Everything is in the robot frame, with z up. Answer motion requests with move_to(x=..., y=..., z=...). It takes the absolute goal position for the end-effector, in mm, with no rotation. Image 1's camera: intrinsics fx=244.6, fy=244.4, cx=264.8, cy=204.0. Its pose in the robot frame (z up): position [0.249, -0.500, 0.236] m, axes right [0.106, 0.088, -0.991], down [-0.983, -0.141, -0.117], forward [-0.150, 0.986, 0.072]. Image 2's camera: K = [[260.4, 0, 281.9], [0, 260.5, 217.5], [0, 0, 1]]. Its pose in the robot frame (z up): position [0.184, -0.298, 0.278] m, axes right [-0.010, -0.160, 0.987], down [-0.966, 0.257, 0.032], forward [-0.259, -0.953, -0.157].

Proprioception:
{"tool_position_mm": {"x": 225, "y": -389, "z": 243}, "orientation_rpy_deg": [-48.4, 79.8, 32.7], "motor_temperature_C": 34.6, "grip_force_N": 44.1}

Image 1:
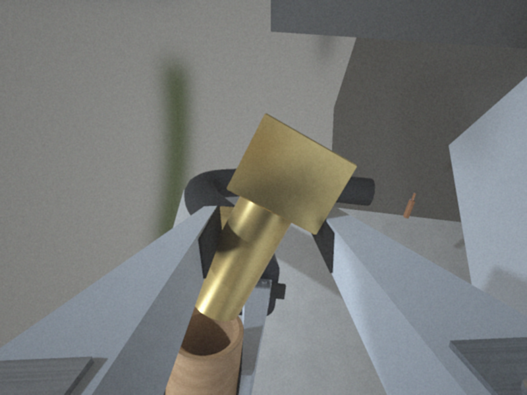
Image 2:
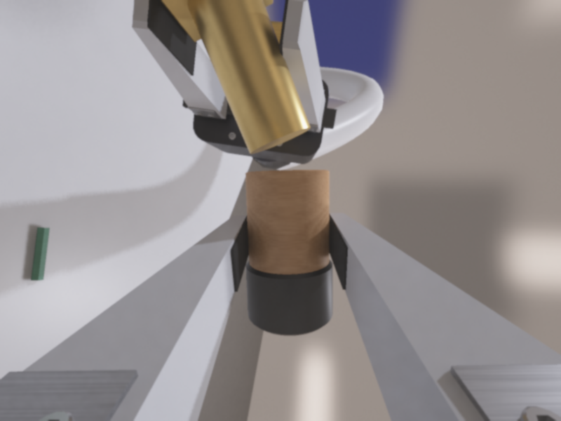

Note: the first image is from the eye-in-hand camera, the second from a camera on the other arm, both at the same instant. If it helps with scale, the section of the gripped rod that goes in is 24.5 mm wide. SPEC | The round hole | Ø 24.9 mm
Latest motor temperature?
34.6 C
